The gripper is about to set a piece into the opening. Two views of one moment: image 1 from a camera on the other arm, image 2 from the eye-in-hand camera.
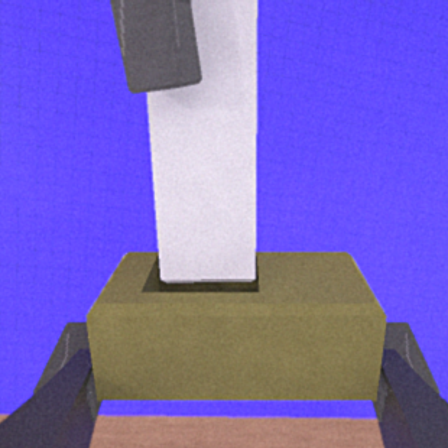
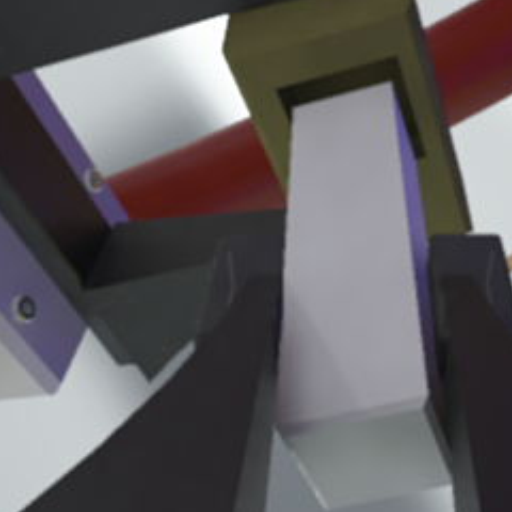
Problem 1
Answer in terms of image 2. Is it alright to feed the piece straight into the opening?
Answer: Yes. It's lined up and straight, so slide it straight in.
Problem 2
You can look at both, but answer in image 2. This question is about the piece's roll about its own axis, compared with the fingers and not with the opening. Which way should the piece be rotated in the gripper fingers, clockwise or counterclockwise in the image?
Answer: Clockwise
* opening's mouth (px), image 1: x=203, y=272
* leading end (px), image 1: x=210, y=268
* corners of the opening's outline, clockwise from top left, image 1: x=157, y=255, x=256, y=255, x=259, y=292, x=140, y=292
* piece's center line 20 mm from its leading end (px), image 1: x=206, y=142
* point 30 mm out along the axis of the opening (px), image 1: x=197, y=74
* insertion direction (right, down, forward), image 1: [0.00, 0.90, 0.44]
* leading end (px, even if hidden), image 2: x=356, y=133
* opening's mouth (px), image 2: x=353, y=124
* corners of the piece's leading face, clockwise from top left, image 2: x=300, y=108, x=386, y=84, x=409, y=157, x=328, y=178
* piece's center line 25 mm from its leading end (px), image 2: x=361, y=241
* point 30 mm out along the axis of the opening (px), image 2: x=360, y=257
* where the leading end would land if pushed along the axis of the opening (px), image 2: x=356, y=130
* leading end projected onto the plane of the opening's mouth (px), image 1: x=210, y=272
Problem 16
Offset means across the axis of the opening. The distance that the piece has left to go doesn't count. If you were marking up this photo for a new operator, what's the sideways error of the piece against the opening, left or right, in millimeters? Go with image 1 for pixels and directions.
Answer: Right, 1 mm
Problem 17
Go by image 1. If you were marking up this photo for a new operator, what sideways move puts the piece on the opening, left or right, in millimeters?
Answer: Left, 1 mm
